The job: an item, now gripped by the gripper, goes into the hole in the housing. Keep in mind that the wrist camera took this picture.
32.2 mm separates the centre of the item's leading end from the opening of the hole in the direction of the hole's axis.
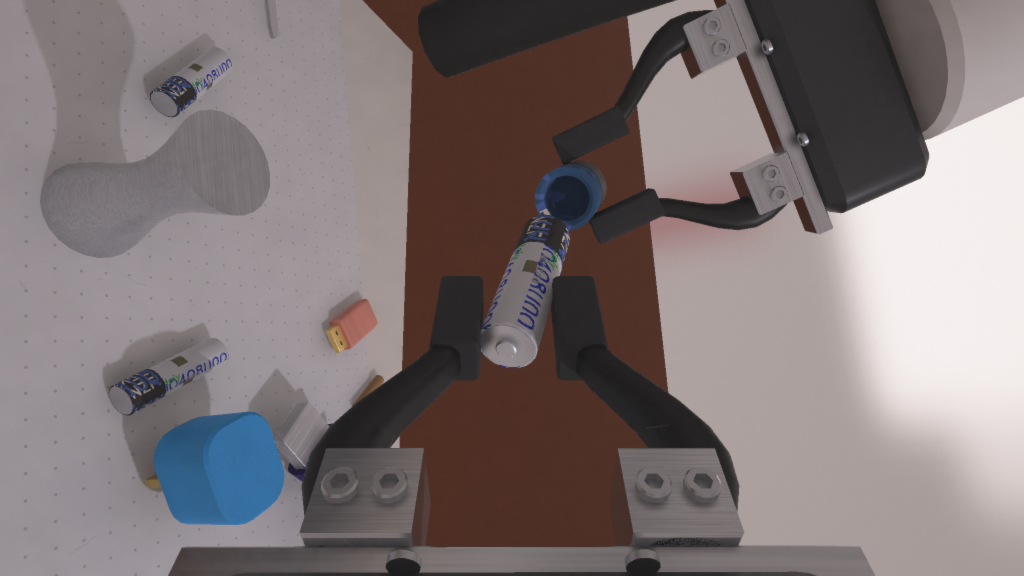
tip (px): (546, 234)
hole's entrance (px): (565, 199)
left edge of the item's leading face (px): (523, 233)
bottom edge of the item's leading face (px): (547, 254)
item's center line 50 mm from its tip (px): (506, 346)
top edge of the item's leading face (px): (545, 213)
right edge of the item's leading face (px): (570, 236)
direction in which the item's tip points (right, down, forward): [0.23, -0.59, 0.78]
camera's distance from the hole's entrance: 20.7 cm
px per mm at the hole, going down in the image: 2.9
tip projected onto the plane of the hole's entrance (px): (563, 217)
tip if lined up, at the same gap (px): (548, 213)
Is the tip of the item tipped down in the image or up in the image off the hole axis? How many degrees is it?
up, 20°
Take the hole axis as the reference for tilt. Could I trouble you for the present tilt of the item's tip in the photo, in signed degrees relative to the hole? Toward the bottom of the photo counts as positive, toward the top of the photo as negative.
-20°
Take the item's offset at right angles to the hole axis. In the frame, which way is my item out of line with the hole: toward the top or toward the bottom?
bottom
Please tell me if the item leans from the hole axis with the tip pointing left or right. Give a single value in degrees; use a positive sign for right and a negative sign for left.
0
